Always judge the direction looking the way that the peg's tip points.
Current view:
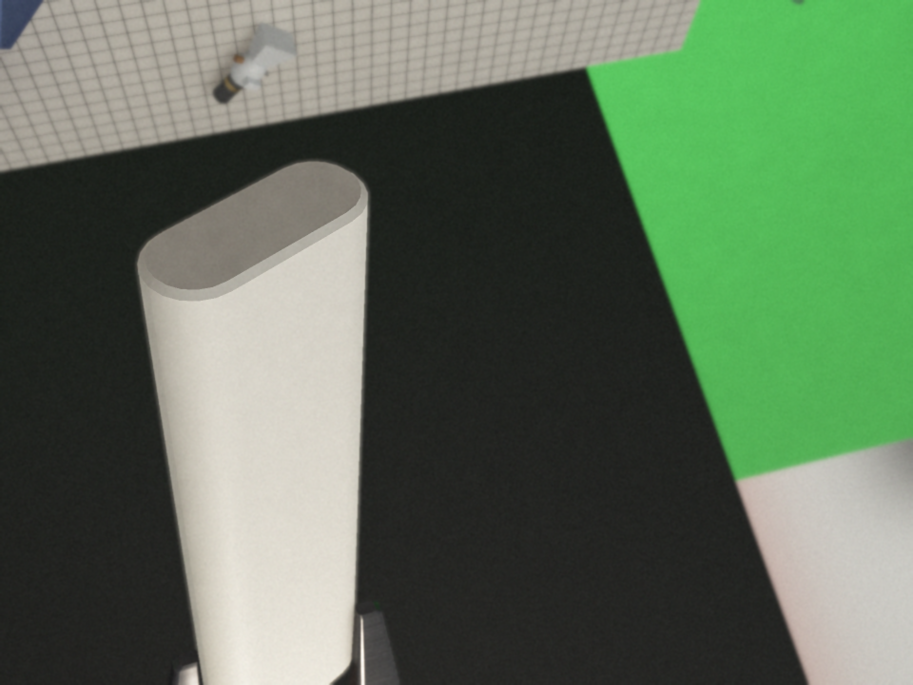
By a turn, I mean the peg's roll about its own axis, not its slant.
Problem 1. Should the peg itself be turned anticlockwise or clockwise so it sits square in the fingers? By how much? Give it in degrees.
25° anticlockwise
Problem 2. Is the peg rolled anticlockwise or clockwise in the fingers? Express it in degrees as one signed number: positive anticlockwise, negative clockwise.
-25
